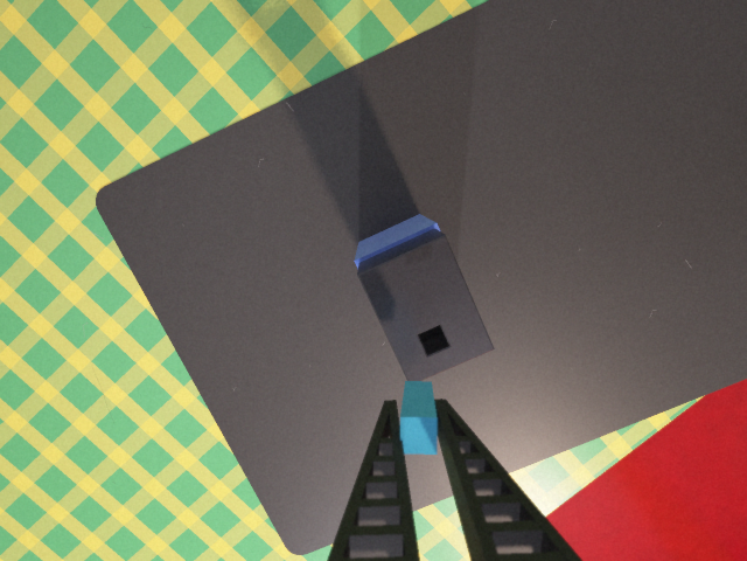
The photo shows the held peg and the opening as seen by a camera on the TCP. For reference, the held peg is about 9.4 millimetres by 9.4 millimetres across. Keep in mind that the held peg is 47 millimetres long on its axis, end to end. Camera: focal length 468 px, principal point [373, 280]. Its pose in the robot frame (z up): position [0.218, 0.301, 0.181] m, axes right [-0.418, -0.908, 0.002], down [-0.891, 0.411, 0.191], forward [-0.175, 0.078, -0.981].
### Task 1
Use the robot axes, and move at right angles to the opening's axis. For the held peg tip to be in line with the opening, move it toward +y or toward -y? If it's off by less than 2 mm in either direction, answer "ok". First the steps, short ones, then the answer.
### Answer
Move to the right ≈ 11.3 mm, along [-0.13, -0.99, 0.00]
Move further from the camera ≈ -10.1 mm, along [-0.99, 0.13, 0.00]
y: 11.3 × -0.99 + -10.1 × 0.13 = -12.5 mm
Answer: -y
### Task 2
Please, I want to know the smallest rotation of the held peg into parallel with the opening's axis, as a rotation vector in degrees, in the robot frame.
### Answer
[0, -13, 0]
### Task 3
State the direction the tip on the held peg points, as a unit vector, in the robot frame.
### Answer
[-0.23, 0.00, -0.97]
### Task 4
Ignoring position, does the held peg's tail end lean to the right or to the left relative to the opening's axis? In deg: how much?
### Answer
2 deg left
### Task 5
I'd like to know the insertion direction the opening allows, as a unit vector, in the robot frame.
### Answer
[0.00, 0.00, -1.00]
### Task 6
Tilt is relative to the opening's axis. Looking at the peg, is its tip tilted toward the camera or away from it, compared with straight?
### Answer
away
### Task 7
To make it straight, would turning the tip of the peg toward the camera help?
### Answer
Yes
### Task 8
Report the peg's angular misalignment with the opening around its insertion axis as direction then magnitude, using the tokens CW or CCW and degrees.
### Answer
CW 24
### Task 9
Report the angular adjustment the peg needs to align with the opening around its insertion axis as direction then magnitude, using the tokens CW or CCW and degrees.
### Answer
CCW 24
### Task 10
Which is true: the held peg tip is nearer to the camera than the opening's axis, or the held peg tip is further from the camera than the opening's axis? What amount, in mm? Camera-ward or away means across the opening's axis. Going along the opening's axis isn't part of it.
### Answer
10.1 mm further
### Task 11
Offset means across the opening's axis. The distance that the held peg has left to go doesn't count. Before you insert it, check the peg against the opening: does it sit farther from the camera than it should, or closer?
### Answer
Farther
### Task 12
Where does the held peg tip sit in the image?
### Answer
[418, 394]
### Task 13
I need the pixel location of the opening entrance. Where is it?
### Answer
[433, 340]
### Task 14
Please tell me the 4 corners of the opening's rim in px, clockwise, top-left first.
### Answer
[417, 335], [440, 325], [449, 346], [427, 356]
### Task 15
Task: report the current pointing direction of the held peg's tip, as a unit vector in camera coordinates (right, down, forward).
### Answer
[0.10, 0.02, 1.00]
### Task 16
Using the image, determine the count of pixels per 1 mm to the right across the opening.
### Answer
2.5
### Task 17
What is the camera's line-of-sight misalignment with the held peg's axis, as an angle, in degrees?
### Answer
13
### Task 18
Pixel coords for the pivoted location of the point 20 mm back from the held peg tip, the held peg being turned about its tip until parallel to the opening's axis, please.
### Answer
[424, 421]
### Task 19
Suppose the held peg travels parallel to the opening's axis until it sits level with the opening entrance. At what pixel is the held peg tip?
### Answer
[413, 372]
